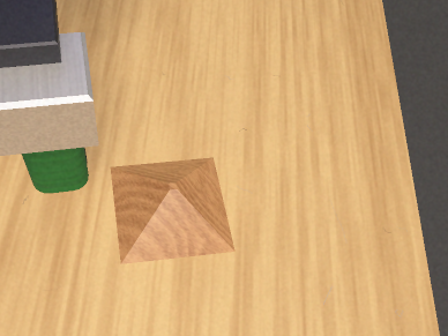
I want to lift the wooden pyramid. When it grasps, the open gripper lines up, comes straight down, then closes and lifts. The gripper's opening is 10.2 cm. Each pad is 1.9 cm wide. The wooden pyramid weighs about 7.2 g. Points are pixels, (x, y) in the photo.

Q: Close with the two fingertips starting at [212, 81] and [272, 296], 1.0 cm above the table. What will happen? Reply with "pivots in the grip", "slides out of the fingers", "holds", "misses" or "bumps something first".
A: misses
